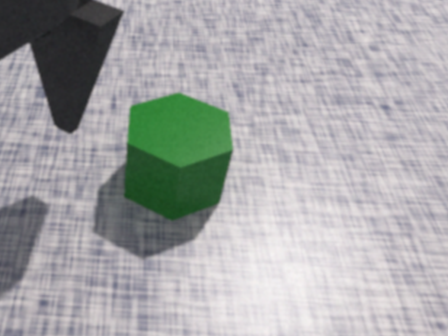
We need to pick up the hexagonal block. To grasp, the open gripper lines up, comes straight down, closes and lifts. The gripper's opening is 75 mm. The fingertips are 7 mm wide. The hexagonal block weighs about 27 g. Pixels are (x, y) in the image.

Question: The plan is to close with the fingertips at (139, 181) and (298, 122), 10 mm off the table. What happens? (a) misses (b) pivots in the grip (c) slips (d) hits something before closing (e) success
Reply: d
